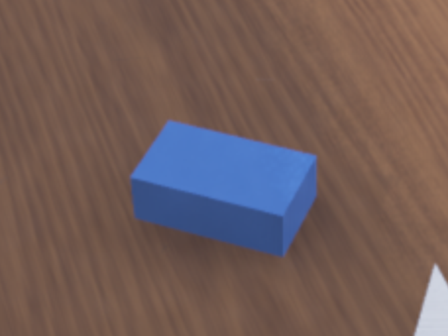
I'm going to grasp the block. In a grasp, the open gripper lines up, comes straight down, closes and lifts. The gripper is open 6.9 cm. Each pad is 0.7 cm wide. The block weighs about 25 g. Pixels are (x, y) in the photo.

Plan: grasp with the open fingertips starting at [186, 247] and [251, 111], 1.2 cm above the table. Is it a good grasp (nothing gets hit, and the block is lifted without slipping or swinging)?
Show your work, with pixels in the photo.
Way in: clear.
The fingers overlap it by 0.6 cm from their tips.
Width at the pads: 3.0 cm
Once gripped, the pads press on it about 5° from head-on.
Weight: about 25 g
Center of mass: [224, 187], 0.2 cm horizontally from the middle of where it's gripped
The pads can hold that.
Answer: Yes
